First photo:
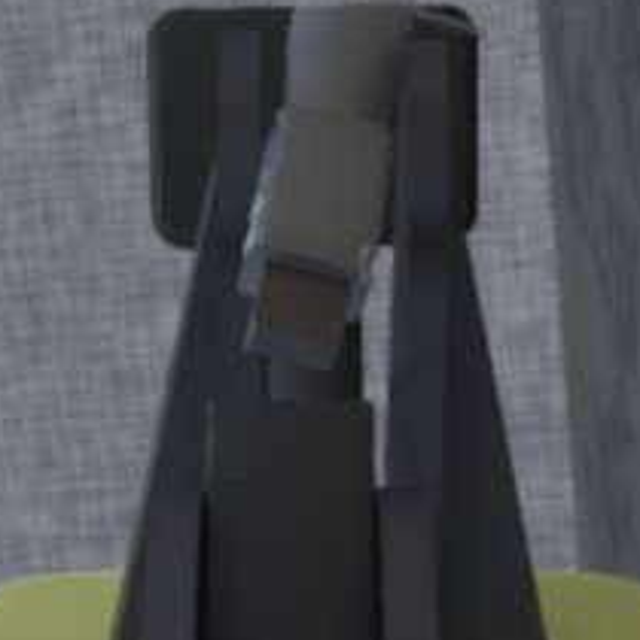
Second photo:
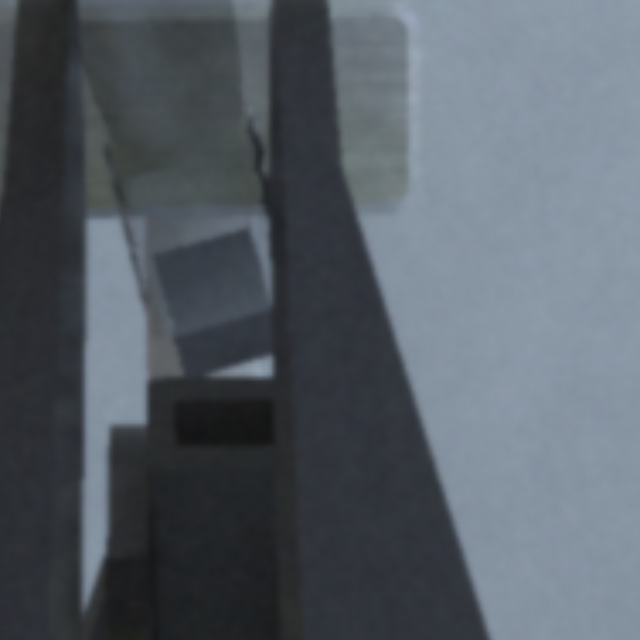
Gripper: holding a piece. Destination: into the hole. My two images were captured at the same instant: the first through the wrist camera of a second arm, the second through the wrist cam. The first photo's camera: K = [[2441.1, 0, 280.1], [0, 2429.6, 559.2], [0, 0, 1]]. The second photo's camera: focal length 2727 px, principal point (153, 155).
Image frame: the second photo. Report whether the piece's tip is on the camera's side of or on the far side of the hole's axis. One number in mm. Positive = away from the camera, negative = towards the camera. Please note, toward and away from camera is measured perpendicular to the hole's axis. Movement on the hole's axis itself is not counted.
0
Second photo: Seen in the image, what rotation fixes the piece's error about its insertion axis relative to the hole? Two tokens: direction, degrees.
clockwise 14
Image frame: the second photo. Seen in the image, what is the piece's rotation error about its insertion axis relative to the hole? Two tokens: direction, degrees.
anticlockwise 14
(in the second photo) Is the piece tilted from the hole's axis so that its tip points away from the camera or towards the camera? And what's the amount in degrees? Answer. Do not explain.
Towards, 3°
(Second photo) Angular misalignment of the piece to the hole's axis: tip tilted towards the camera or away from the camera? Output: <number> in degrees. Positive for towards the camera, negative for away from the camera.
3
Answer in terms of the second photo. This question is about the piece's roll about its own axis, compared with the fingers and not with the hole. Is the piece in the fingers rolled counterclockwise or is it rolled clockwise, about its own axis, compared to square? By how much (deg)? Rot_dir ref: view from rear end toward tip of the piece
Counterclockwise, 14°
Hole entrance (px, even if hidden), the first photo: (291, 438)
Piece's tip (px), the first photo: (292, 348)
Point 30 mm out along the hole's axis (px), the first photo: (293, 122)
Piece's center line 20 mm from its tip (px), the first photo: (332, 134)
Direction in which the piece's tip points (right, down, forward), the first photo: [-0.14, 0.78, -0.61]
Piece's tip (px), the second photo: (227, 351)
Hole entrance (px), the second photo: (227, 422)
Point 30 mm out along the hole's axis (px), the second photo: (227, 109)
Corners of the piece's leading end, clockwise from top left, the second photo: (175, 348), (267, 321), (279, 354), (185, 381)
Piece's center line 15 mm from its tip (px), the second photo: (191, 186)
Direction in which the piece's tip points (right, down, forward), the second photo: [0.15, 0.65, 0.74]
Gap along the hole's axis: 8 mm
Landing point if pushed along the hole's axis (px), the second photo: (227, 426)
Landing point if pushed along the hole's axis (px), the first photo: (291, 441)
